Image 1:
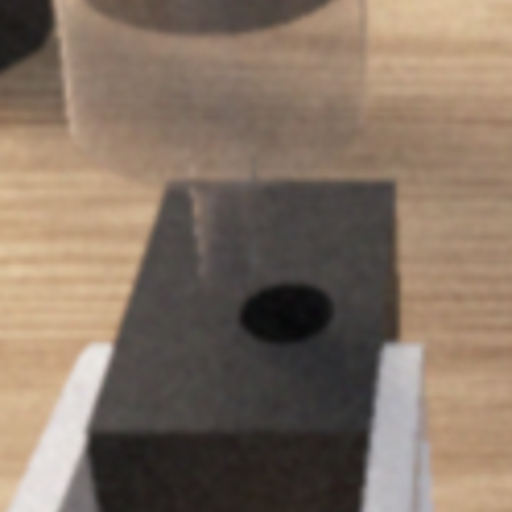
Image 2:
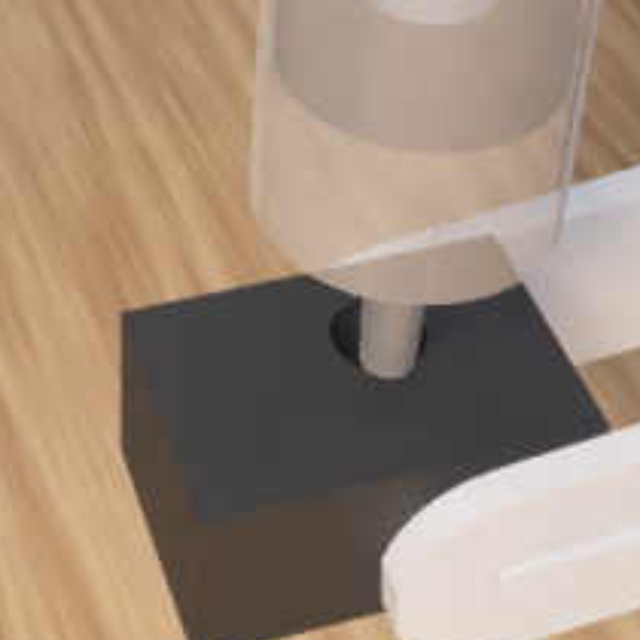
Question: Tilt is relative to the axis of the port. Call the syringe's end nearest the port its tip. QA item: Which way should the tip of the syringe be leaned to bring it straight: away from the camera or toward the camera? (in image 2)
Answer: The tip should be leaned 3° away from the camera.
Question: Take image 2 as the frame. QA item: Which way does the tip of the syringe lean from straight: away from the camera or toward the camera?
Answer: The tip leans 3° toward the camera.
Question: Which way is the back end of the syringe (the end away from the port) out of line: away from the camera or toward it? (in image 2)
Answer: Away from the camera
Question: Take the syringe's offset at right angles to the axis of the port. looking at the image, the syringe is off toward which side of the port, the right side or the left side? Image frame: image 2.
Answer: the right side
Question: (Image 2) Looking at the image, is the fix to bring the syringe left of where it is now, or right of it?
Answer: The fix is to bring it left.
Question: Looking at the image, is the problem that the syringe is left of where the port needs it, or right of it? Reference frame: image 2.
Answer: It's right of it.
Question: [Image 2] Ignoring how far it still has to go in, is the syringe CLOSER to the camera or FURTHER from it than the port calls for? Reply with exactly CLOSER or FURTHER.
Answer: CLOSER
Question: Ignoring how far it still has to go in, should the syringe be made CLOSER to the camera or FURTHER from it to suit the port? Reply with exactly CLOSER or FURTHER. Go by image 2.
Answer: FURTHER
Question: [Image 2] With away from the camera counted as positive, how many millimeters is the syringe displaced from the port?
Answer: -5.0 mm
